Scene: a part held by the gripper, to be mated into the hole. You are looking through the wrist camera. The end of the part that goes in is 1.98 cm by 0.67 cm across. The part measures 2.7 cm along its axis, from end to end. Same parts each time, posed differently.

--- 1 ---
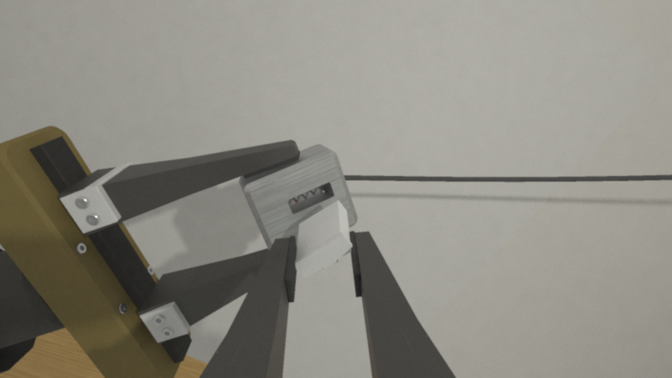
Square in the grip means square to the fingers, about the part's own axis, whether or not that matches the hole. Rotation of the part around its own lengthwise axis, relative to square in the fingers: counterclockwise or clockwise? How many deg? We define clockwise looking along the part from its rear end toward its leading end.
counterclockwise, 30.0 deg
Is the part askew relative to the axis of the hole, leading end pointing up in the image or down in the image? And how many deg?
up, 9.6 deg
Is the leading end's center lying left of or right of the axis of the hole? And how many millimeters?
right, 1.4 mm
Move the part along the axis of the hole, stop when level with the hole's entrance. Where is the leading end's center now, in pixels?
(314, 208)
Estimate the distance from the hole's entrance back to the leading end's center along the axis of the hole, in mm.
11.9 mm

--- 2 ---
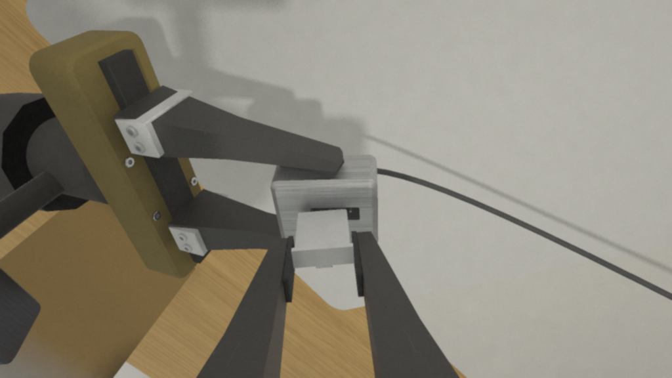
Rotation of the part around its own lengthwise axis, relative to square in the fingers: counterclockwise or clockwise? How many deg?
0.0 deg
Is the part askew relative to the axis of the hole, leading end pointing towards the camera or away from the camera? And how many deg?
away, 13.4 deg
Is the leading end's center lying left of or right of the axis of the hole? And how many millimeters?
left, 4.9 mm
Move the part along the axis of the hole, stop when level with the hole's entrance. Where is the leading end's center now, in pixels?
(323, 214)
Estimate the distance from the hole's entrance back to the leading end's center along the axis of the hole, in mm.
2.0 mm

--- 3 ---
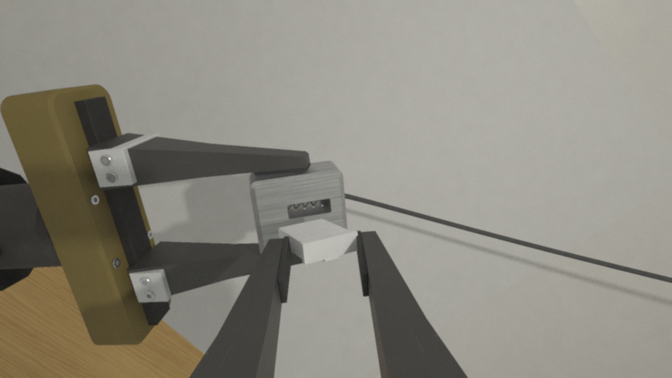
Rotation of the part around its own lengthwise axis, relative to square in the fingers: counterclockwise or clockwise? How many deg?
counterclockwise, 0.8 deg
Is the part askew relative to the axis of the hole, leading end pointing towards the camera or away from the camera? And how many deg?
away, 5.2 deg
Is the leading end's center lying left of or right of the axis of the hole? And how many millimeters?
left, 6.5 mm
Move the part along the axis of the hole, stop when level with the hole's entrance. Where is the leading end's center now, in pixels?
(295, 211)
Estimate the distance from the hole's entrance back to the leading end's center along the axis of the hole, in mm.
21.3 mm

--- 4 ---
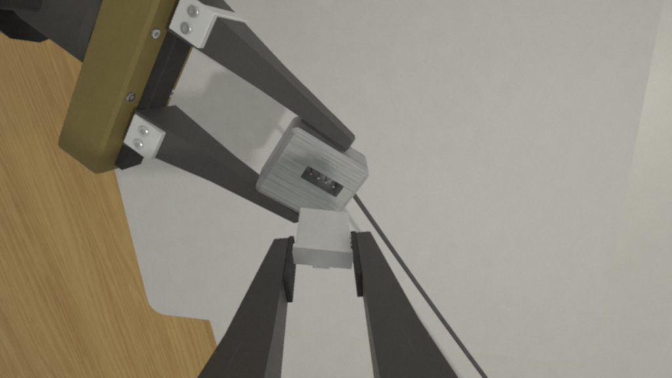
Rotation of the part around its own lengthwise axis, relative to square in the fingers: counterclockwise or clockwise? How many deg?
clockwise, 11.4 deg
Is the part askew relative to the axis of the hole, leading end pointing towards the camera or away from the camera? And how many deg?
0.0 deg
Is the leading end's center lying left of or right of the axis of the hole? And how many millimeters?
right, 1.1 mm
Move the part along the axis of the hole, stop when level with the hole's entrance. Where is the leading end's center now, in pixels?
(324, 184)
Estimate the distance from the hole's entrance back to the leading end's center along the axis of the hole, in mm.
28.8 mm
